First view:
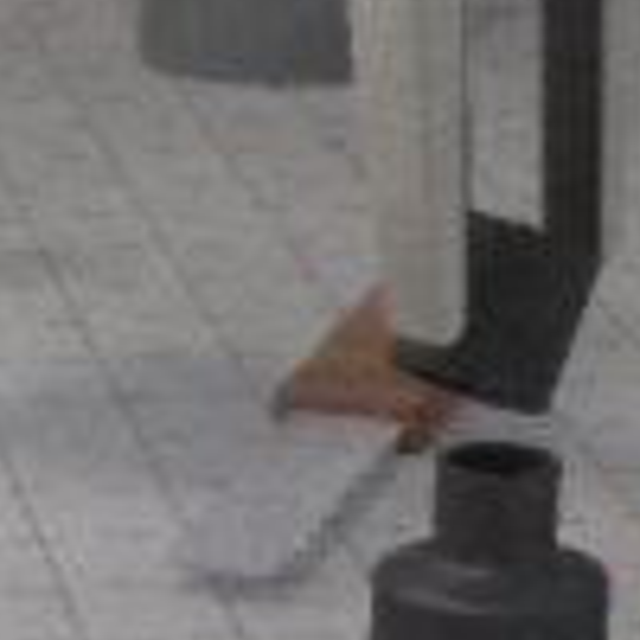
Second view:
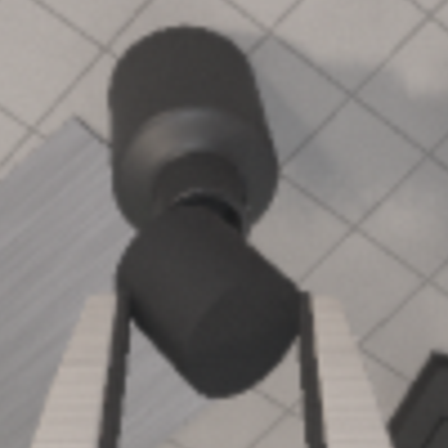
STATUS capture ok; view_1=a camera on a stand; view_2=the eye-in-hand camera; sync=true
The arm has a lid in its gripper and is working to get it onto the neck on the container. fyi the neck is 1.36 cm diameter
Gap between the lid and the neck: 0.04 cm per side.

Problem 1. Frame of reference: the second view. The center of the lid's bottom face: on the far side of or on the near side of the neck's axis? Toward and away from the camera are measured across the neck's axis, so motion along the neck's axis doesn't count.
near side
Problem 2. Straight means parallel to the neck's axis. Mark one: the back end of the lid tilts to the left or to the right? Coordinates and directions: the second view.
right
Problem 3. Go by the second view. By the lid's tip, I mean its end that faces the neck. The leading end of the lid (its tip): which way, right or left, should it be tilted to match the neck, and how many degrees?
Right, 28°
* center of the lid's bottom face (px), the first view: x=465, y=390
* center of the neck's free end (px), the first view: x=498, y=459
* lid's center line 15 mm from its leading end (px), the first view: x=514, y=258
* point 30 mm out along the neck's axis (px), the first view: x=515, y=191
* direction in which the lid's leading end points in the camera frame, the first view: [-0.34, 0.94, 0.08]
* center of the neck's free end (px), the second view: x=204, y=230
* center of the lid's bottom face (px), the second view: x=170, y=263
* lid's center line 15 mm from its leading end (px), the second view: x=233, y=325
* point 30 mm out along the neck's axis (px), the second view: x=226, y=374
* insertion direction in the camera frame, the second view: [-0.11, -0.40, 0.91]
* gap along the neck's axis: 8.9 mm
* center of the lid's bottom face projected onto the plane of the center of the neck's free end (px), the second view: x=166, y=225
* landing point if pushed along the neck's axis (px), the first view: x=460, y=468
